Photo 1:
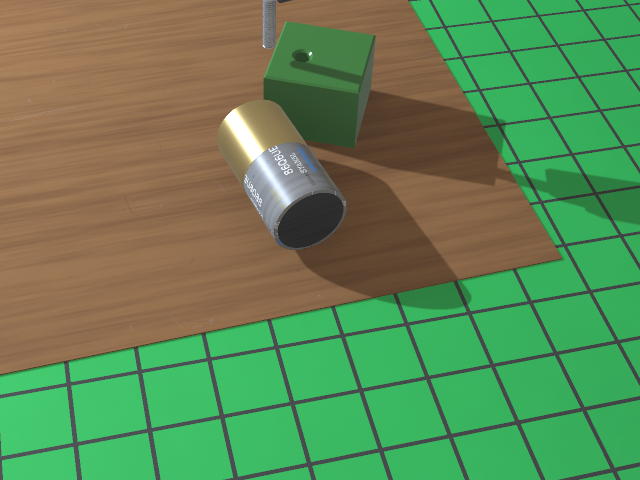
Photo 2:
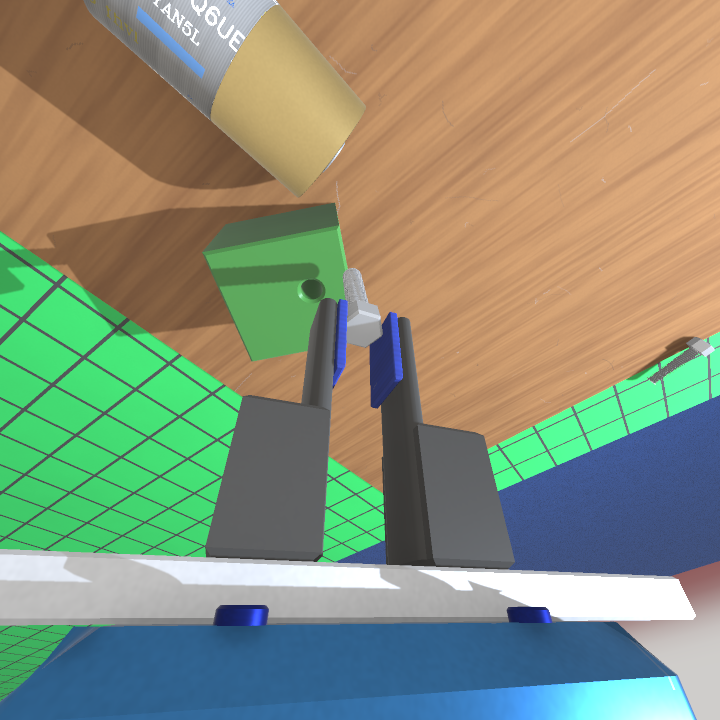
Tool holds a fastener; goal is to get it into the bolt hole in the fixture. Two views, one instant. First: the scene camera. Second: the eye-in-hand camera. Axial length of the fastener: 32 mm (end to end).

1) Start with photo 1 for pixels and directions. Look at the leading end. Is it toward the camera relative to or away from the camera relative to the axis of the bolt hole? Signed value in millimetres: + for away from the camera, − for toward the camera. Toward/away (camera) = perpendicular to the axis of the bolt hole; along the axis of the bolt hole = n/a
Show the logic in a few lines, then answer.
Photo 1: leading end at (269, 45), bolt hole at (302, 55)
Photo 2: leading end at (351, 276), bolt hole at (311, 290)
Let g be the gap along the axis, d the offset away from photo 1's camera, and s the offset to the right in photo 1
s ≈ -15.0 mm
In photo 1 it looks 3.9 mm out along the axis: 0.79 g + 0.61 d + 0.01 s = 3.9
In photo 2 it looks 12.3 mm across the axis (right is positive): 0.48 d - 0.88 s = 12.3
Solving: g = 6.6 mm, d = -1.9 mm
=> -1.9

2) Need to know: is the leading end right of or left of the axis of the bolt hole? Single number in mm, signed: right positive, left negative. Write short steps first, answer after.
Leading end at (269, 45), bolt hole at (302, 55)
Gap along the axis ≈ 6.7 mm
Pushed straight in, it lands at (268, 57)
Its miss has a component of 33.4 px left
Scale that way ≈ 2.22 px/mm
Offset = 33.4 / 2.22 = 15.0 mm
=> -15.0
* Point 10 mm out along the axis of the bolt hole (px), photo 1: (303, 37)
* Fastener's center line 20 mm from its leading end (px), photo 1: (269, 7)
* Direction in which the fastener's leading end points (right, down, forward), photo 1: [-0.04, 0.67, 0.74]
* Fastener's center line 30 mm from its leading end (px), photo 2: (361, 326)
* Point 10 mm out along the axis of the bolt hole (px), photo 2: (310, 304)
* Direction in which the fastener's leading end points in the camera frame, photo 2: [-0.09, -0.58, 0.81]
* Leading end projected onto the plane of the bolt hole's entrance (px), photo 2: (350, 268)

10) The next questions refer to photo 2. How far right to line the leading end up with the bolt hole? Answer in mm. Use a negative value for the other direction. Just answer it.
-13.4
